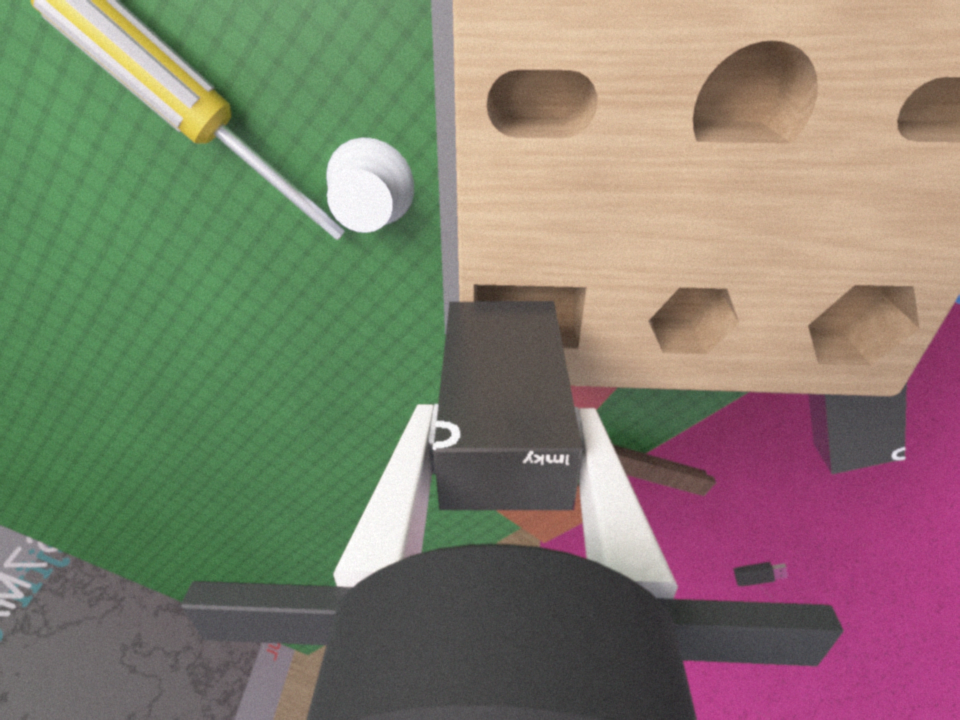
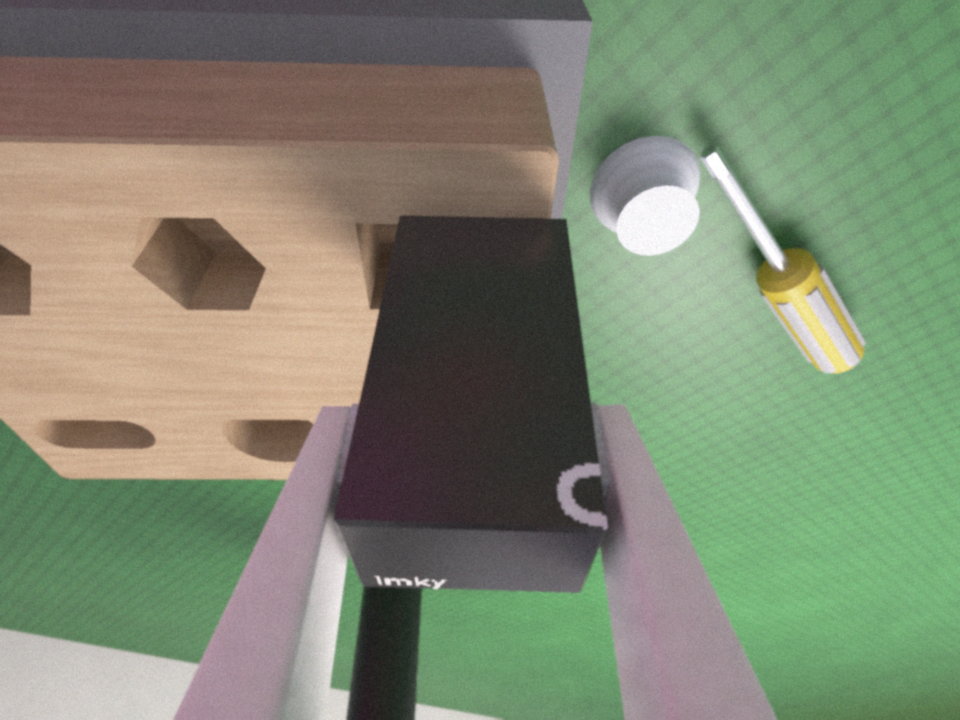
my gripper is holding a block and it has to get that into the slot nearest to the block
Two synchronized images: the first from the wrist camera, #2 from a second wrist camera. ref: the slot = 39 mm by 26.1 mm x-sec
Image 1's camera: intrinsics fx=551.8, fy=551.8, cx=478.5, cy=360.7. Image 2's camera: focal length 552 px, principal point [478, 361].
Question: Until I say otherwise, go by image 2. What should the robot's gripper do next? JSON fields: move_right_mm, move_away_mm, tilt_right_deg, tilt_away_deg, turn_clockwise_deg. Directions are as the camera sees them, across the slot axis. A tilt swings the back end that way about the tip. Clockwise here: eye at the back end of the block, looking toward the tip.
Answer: {"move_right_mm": -9.3, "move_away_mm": 4.6, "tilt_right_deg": 2, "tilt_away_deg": -1, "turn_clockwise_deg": 1}

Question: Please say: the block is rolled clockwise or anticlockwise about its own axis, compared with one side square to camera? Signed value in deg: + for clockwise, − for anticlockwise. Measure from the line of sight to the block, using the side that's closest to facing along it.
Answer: -1.3

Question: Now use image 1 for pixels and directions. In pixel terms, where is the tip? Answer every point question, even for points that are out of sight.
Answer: [501, 328]

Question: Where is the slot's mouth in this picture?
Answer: [527, 317]

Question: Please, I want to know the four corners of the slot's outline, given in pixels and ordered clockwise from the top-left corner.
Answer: [473, 284], [586, 287], [578, 348], [473, 345]

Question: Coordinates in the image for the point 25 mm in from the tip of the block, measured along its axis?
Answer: [502, 370]

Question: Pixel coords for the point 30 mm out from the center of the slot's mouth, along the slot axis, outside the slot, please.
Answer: [529, 368]

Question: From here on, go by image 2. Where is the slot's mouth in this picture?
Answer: [443, 270]

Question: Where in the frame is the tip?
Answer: [482, 258]

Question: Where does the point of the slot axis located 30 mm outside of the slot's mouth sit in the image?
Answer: [438, 361]

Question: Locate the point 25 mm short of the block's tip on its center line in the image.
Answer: [479, 333]

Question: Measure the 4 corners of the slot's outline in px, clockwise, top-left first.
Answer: [355, 223], [528, 226], [519, 311], [369, 309]

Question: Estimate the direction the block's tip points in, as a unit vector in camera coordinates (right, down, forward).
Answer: [0.03, -0.75, 0.66]

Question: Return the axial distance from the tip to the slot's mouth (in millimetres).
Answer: 0.9 mm

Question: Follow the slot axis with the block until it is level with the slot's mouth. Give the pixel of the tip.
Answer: [482, 256]

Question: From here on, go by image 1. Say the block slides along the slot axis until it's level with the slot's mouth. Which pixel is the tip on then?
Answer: [501, 327]

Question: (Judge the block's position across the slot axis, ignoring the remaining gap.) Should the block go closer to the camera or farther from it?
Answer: Closer

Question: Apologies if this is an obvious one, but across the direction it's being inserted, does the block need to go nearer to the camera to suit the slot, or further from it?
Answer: nearer
